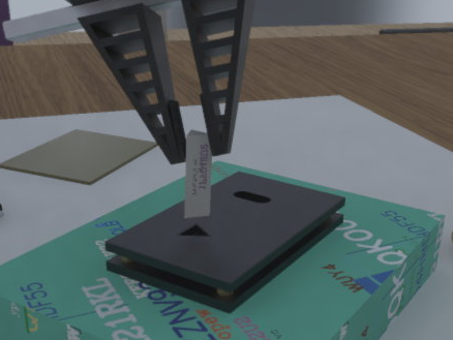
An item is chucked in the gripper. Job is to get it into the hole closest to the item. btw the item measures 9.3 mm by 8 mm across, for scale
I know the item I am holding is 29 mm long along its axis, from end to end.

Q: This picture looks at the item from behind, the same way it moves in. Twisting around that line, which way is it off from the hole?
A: Counterclockwise.
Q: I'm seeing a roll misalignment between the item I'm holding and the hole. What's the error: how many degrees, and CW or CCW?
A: 26° CCW
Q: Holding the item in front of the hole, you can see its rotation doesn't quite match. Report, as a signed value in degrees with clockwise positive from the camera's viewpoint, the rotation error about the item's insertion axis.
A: -26 degrees
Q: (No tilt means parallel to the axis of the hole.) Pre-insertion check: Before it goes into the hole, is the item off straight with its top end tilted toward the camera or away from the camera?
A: Its top end is tilted 4° away from the camera.
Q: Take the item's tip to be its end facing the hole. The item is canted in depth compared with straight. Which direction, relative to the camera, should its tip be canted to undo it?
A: Away from the camera
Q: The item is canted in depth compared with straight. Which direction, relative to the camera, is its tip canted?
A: Toward the camera
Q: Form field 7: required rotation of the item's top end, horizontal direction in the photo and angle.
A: Left, 2°
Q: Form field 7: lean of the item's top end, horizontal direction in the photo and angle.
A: Right, 2°
